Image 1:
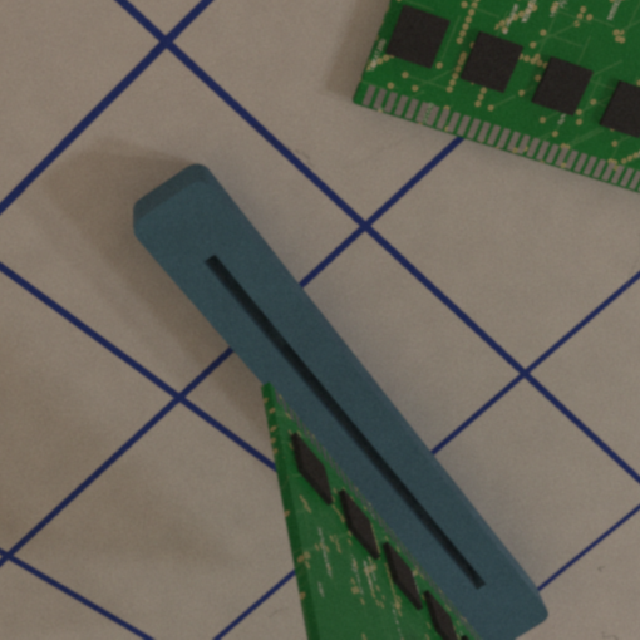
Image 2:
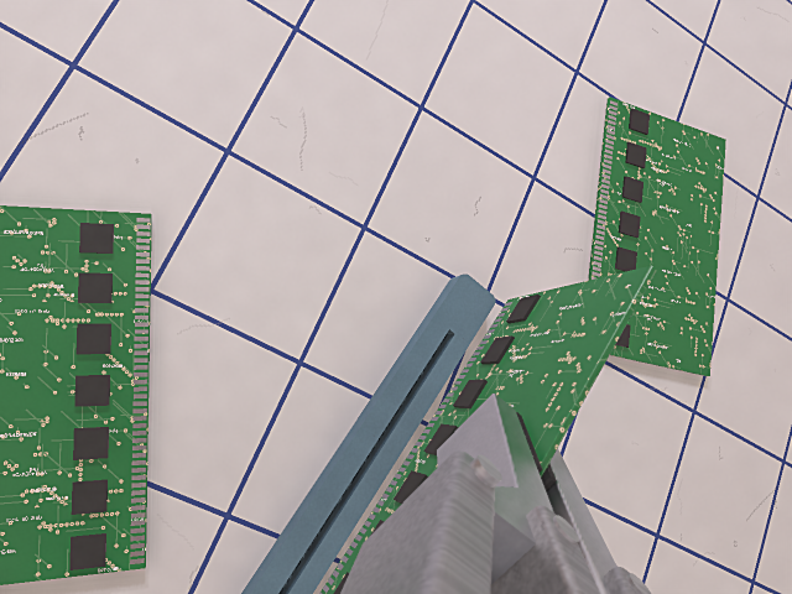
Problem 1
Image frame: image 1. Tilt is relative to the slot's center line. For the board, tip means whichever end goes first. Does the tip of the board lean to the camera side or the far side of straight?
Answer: It leans to the camera side, by 1.6°.
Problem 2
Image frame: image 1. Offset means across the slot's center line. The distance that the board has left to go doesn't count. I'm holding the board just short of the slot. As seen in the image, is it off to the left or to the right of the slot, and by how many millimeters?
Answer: To the right, 2.5 mm
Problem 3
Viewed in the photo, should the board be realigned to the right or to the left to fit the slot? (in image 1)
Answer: Left
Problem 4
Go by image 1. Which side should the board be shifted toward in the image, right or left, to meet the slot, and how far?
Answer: Left, 2.5 mm
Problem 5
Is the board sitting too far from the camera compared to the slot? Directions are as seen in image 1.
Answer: Yes
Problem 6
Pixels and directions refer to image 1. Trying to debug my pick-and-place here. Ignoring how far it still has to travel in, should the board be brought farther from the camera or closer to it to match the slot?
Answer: Closer
